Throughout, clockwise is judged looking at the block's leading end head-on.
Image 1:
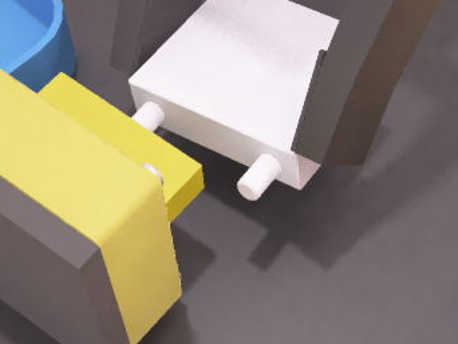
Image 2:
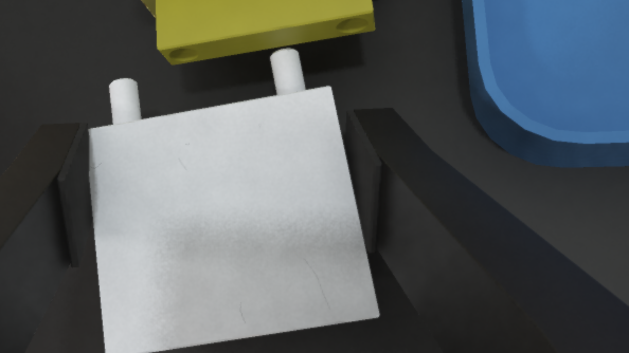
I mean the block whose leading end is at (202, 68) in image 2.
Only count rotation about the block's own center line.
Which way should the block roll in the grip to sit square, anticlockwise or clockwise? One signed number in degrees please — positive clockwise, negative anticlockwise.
-6.1
